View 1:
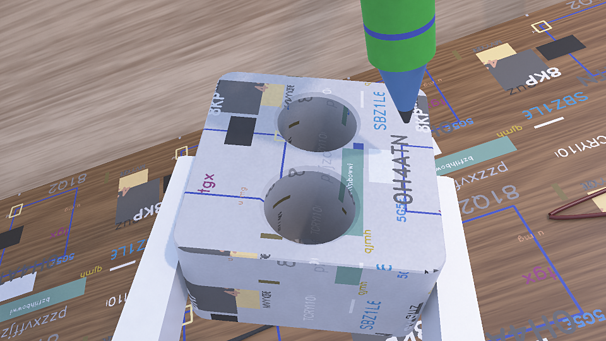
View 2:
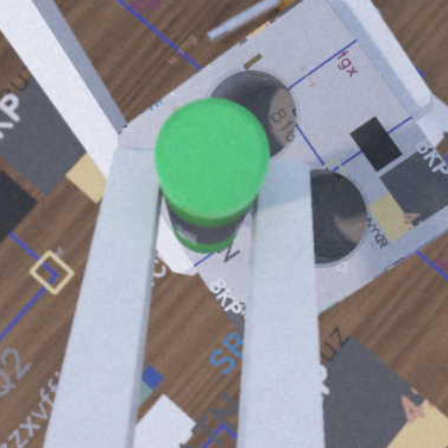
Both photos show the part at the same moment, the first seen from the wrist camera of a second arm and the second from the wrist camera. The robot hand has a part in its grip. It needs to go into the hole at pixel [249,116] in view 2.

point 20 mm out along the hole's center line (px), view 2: (233, 106)
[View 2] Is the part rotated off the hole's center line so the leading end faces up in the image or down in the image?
down
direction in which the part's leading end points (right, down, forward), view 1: [0.20, 0.68, 0.70]
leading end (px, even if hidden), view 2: (205, 227)
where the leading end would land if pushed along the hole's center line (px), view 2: (216, 227)
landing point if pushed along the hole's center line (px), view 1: (397, 157)
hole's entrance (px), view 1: (309, 203)
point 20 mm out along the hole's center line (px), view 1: (314, 142)
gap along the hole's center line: 12.4 mm
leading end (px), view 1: (406, 121)
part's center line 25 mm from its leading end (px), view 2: (206, 216)
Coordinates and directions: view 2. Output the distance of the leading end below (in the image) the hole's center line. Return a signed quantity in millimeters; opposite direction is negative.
25.5
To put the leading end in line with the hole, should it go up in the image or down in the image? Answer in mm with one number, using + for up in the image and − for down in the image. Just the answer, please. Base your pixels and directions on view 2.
25.5
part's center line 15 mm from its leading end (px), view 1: (402, 68)
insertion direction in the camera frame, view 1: [-0.03, 0.66, 0.75]
